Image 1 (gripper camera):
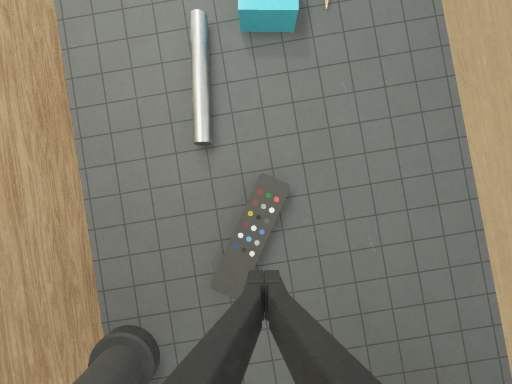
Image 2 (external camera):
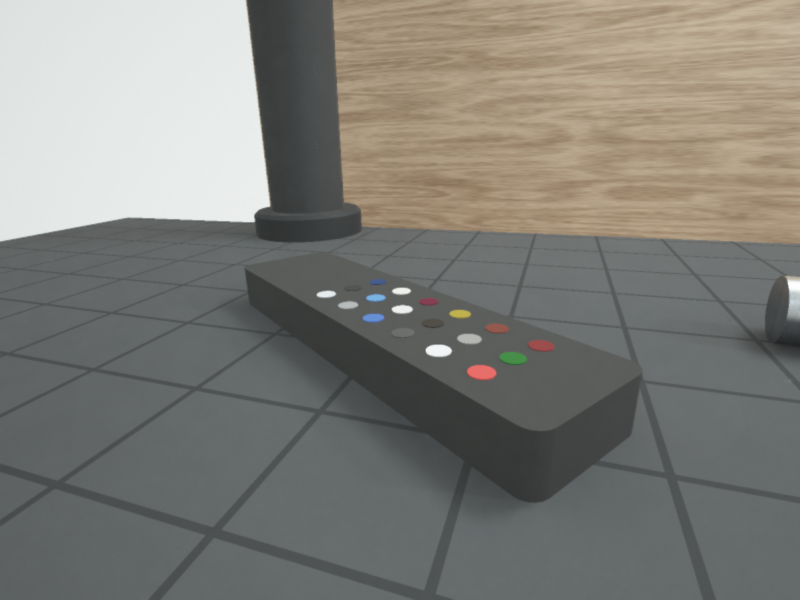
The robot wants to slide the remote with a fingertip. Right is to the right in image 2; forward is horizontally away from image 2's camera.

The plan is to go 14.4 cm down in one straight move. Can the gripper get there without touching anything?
Yes
